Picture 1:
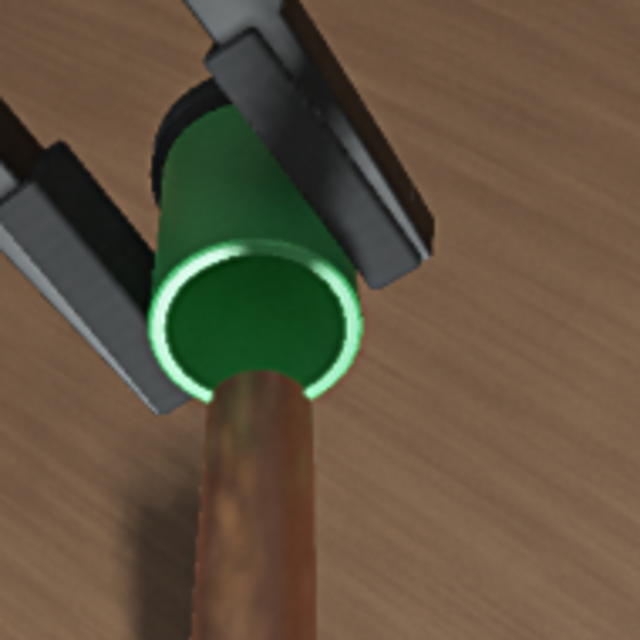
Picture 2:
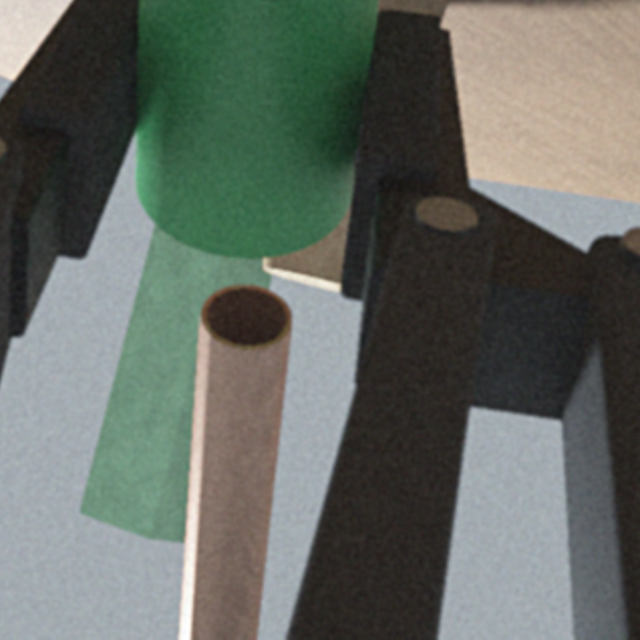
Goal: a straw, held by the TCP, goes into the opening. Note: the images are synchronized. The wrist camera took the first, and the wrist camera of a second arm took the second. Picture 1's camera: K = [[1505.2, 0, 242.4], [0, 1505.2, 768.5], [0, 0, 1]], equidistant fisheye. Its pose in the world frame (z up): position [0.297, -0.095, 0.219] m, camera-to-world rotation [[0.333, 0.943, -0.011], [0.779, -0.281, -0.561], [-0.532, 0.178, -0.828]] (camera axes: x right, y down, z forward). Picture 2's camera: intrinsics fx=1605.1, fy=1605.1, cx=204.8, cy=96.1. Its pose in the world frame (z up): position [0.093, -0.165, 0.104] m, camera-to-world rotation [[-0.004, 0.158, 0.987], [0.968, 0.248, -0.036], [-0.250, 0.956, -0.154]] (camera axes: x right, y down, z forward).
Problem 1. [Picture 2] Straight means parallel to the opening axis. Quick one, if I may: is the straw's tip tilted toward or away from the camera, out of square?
Away

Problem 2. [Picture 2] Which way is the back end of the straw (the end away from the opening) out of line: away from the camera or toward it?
Toward it

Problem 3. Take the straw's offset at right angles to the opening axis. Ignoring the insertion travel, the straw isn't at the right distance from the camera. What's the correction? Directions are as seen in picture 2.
Move it farther from the camera.

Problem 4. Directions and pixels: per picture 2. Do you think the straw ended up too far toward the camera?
Yes
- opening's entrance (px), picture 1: (255, 330)
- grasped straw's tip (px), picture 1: (259, 413)
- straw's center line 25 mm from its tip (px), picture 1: (255, 597)
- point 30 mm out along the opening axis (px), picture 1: (256, 527)
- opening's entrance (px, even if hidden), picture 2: (243, 185)
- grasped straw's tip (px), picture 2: (246, 316)
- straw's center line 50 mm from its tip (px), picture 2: (221, 603)
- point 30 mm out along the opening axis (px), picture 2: (227, 383)
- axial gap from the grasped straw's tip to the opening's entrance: 16.9 mm
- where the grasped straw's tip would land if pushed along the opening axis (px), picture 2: (257, 199)
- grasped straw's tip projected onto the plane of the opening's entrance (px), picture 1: (258, 311)
